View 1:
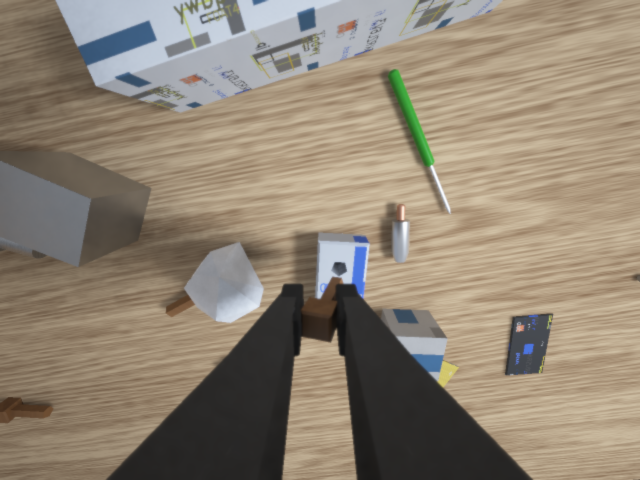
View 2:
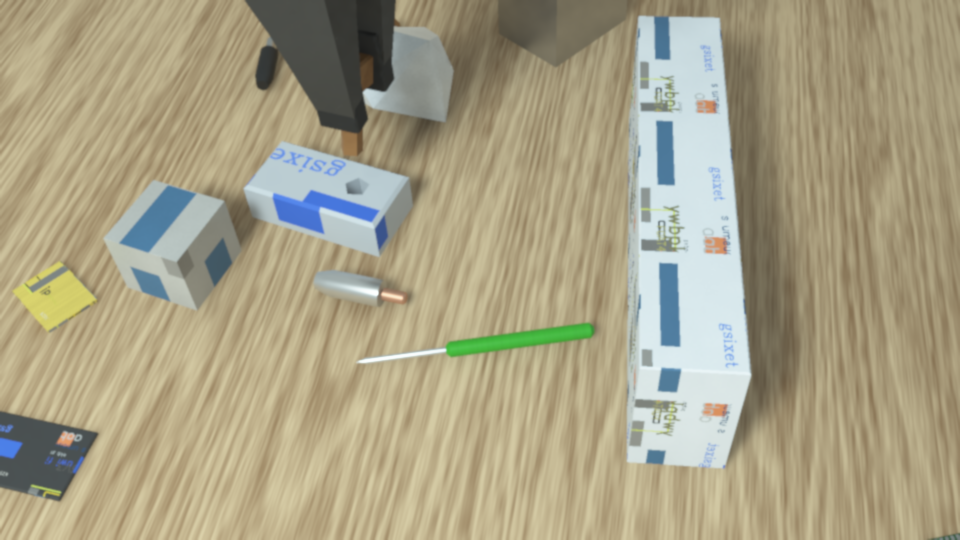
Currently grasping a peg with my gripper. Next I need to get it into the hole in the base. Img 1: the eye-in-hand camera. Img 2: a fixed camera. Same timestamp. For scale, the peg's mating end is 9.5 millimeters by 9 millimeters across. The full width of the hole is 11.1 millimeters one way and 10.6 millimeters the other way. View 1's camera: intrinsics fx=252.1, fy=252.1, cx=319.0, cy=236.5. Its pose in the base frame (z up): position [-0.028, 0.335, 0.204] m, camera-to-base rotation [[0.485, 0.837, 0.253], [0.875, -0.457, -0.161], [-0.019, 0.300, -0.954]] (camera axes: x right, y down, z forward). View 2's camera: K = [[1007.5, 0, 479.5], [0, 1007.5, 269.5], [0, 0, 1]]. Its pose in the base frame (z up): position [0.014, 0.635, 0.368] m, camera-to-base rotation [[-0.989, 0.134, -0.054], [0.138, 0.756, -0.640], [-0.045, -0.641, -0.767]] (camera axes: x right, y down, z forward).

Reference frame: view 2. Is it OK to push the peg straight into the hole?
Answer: No. Tilt the peg's rear end 9° left and 12° to the near side, pivoting on its leading end. Twist it 3° clockwise, as seen from its rear end. Move the peg 0.9 mm left and 2.5 mm to the near side. Then guide it straight in.
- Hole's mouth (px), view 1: (339, 268)
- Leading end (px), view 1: (336, 283)
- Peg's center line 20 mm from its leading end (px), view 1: (328, 300)
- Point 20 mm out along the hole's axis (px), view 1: (341, 282)
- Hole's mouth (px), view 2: (356, 186)
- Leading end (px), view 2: (351, 151)
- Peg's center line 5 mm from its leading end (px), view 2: (351, 141)
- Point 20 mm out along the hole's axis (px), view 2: (350, 154)
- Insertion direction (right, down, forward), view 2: [0.04, 0.64, 0.77]
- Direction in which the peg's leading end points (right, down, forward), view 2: [-0.06, 0.80, 0.59]
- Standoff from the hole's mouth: 19.3 mm
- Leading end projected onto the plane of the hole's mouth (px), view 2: (357, 182)
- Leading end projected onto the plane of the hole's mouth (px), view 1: (335, 269)
